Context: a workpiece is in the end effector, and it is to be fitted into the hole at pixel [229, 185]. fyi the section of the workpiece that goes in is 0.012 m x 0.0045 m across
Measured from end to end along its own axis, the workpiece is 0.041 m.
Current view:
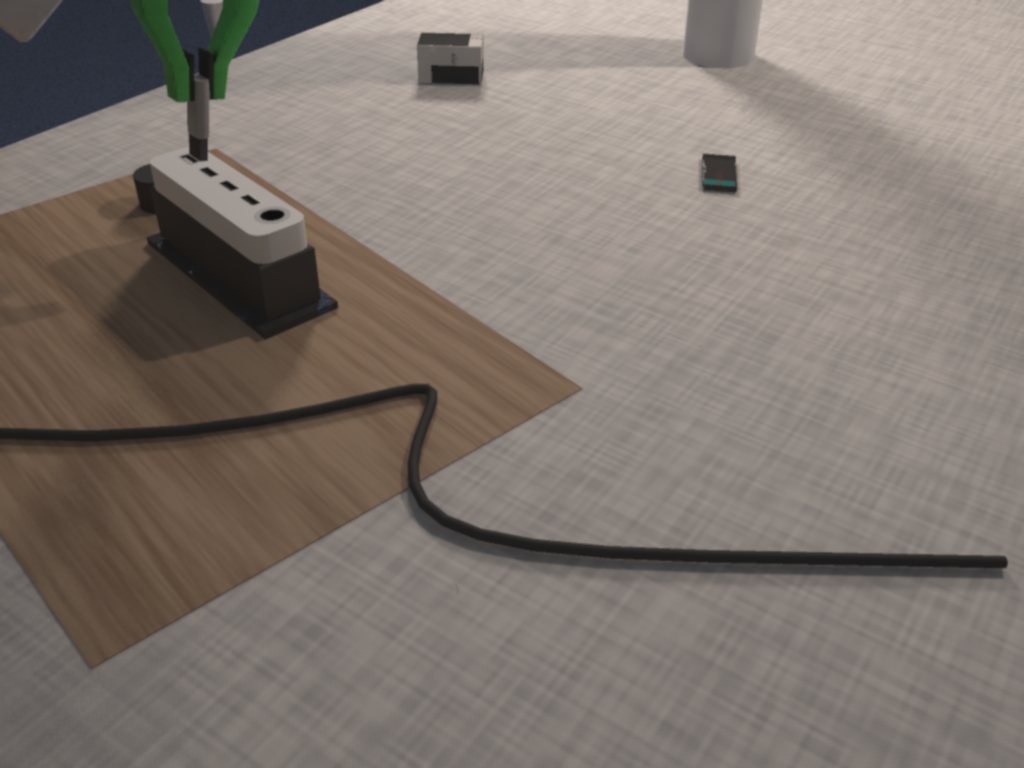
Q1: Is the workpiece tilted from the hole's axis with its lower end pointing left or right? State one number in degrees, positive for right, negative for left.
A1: -9.7
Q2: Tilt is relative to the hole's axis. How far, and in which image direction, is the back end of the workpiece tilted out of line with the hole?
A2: 9.7° to the right
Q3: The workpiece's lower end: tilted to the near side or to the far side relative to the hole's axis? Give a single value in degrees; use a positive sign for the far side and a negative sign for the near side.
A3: -4.1
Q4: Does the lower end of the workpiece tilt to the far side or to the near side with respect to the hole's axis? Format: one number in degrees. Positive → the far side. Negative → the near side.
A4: -4.1
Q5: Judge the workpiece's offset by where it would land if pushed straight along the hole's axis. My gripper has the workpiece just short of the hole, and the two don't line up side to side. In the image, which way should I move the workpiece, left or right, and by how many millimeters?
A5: Right, 12.5 mm
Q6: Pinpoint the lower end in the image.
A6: x=198, y=157
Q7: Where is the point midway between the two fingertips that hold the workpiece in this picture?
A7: x=196, y=97
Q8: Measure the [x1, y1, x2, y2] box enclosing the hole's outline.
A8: [218, 180, 239, 191]
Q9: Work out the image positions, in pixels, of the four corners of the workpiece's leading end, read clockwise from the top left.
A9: x=188, y=154, x=196, y=153, x=208, y=161, x=200, y=162
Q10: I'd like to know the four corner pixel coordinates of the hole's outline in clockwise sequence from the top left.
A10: x=218, y=183, x=227, y=180, x=239, y=188, x=230, y=191
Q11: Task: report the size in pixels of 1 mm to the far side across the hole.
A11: 0.9
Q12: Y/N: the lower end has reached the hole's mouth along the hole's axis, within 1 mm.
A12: No
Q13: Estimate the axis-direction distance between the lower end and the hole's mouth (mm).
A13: 16.1 mm
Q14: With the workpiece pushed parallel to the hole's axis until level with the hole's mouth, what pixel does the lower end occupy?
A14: x=203, y=186
